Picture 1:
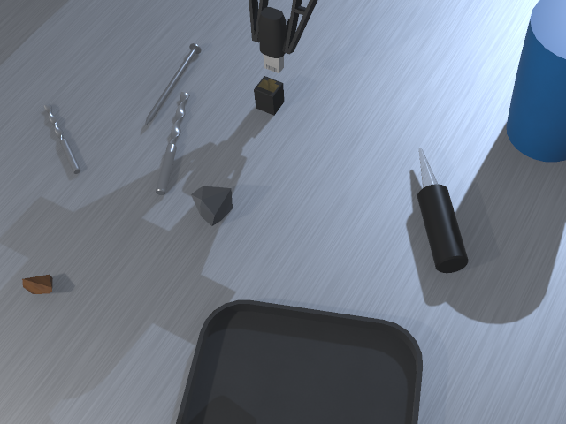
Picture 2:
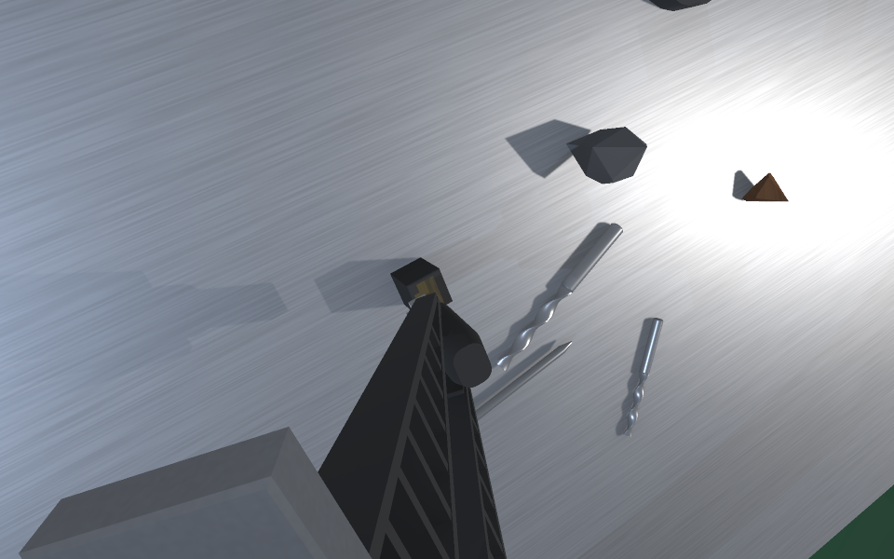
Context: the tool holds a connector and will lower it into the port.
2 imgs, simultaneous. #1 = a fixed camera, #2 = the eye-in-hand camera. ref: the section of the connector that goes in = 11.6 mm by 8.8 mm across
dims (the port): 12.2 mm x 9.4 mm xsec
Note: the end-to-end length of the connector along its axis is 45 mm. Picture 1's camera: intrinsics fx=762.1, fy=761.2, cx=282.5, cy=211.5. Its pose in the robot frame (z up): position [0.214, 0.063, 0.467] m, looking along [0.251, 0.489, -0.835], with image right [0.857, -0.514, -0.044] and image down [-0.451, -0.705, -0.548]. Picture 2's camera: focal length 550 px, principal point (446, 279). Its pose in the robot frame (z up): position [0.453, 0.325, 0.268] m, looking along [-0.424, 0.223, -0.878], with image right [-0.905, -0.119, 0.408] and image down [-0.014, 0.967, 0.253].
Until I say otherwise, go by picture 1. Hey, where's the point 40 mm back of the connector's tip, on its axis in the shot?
(272, 19)
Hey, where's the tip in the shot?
(273, 68)
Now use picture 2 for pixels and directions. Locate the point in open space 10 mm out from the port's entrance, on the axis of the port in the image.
(441, 301)
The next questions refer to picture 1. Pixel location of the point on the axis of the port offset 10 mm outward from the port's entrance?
(267, 75)
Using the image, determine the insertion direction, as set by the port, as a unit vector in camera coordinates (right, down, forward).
[0.04, 0.55, 0.84]
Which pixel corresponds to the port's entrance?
(268, 85)
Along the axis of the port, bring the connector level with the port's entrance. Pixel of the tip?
(274, 78)
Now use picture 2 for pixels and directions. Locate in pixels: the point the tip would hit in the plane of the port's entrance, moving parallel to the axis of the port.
(412, 303)
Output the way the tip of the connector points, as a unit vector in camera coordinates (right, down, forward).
[-0.36, -0.29, 0.89]
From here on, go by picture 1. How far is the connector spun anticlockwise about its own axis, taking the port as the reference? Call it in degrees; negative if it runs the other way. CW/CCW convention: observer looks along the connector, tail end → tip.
0
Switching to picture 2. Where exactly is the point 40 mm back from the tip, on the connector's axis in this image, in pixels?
(466, 358)
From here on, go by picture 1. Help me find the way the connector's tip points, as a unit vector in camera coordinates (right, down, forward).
[0.02, 0.60, 0.80]
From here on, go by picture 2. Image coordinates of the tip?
(422, 311)
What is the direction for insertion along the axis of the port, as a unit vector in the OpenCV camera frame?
[-0.41, -0.25, 0.88]
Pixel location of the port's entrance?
(430, 294)
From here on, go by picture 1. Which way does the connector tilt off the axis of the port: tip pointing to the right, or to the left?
Left
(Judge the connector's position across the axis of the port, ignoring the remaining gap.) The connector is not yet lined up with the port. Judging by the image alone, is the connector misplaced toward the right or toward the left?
Toward the right
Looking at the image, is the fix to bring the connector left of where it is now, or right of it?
The fix is to bring it left.
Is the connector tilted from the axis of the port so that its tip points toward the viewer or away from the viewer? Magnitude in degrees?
Toward, 3°
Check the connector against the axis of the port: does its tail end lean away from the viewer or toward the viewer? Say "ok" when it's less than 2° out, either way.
Away
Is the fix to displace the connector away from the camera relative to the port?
No
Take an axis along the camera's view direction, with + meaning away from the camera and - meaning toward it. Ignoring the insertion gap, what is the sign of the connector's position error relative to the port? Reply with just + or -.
+
